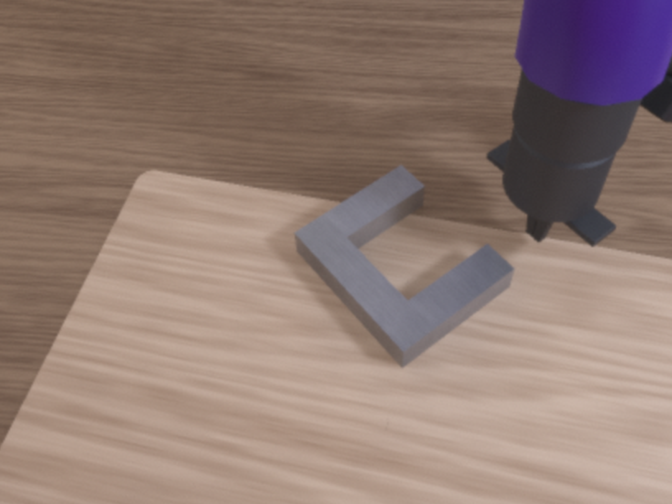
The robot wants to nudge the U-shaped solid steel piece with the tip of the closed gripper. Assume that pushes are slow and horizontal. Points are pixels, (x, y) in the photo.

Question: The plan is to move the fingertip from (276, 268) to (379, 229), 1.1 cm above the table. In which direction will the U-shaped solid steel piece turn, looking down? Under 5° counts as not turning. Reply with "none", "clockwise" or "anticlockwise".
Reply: clockwise
